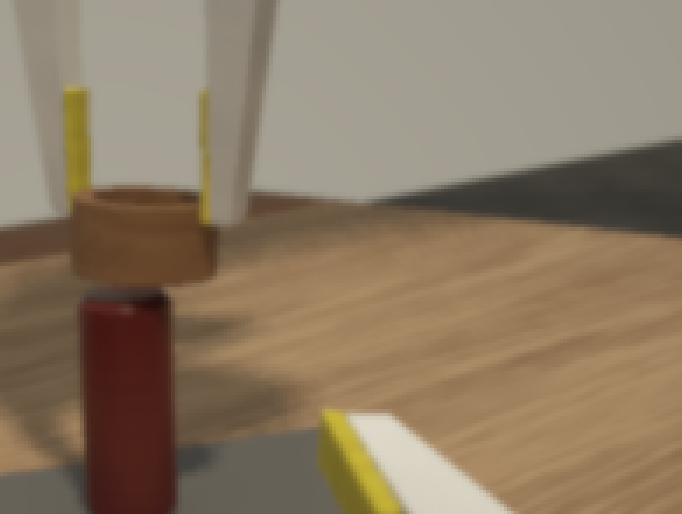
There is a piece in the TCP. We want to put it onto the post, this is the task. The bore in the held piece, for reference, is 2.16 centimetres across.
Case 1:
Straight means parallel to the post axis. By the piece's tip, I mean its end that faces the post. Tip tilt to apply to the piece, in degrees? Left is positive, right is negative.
-4°

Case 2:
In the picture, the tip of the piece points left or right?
left

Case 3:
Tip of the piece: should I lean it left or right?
Right.

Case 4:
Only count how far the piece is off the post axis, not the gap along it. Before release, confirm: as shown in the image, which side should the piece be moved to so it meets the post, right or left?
Left

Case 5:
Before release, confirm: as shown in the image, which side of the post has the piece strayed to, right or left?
Right
